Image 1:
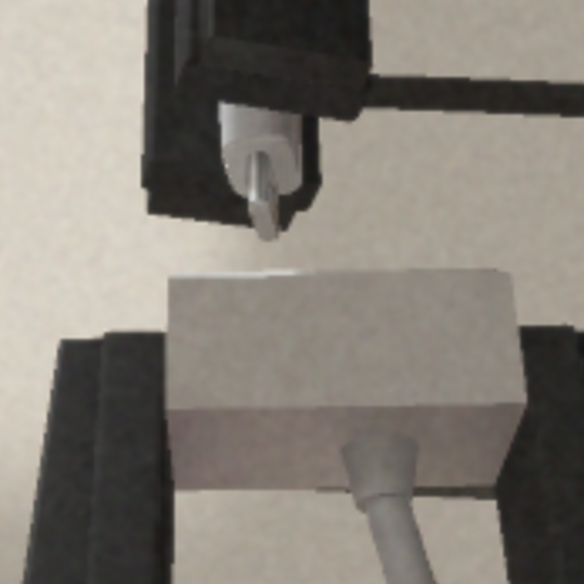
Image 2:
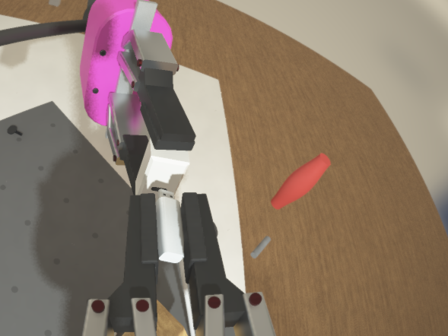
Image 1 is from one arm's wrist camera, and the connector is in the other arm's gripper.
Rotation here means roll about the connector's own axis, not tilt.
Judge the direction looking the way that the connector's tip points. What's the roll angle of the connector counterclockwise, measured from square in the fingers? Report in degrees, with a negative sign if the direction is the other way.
-25
